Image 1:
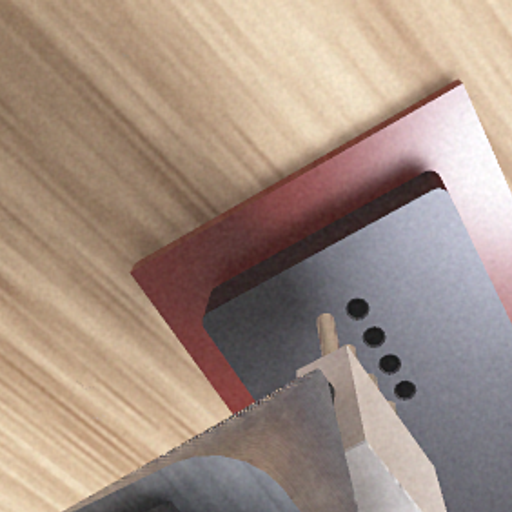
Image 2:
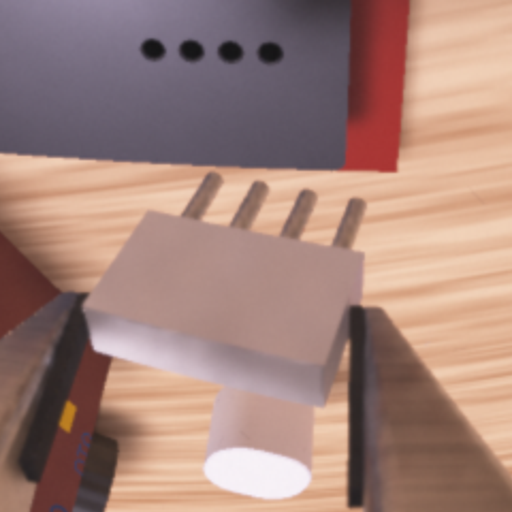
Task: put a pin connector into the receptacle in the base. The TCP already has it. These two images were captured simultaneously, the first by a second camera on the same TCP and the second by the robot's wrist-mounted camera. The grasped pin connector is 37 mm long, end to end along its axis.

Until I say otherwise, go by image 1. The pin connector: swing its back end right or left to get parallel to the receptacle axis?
Left
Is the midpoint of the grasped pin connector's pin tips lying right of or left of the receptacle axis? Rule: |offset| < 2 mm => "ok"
Left
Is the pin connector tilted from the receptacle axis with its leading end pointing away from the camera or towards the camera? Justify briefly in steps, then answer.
If it were straight, the pin connector would be seen about 26° from end-on
It's seen about 39° from end-on
Its back end leans 39 - 26 = 13° away from the camera, so its leading end points towards the camera
=> Towards
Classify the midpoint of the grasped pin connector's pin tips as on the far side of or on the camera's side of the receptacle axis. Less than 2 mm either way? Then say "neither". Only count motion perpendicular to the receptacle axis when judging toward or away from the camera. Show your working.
Image 1: leading end at (358, 366), receptacle at (382, 351)
Image 2: leading end at (284, 192), receptacle at (210, 51)
Let g be the gap along the axis, d the offset away from image 1's camera, and s the offset to the right in image 1
s ≈ -5.2 mm
In image 1 it looks 2.1 mm out along the axis: 0.43 g + 0.9 d + 0.03 s = 2.1
In image 2 it looks 18.4 mm out along the axis: 0.53 g - 0.07 d + 0.84 s = 18.4
Solving: g = 40.7 mm, d = -16.9 mm
=> Camera's side
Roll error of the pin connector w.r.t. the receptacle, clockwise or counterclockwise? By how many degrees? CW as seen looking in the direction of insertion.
Counterclockwise, 1°
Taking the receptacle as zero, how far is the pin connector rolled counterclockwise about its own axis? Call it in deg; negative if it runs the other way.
1
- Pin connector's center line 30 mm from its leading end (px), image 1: (383, 486)
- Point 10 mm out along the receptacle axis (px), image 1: (384, 370)
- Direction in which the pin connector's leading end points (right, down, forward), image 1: [-0.15, -0.68, 0.71]
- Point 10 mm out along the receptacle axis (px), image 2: (203, 78)
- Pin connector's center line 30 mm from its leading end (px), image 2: (217, 325)
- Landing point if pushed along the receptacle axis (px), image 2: (299, 60)
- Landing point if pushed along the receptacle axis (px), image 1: (350, 285)
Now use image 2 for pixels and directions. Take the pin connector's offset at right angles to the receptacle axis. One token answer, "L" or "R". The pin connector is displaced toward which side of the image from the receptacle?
R
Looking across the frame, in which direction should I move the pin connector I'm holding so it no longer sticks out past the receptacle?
To the left.
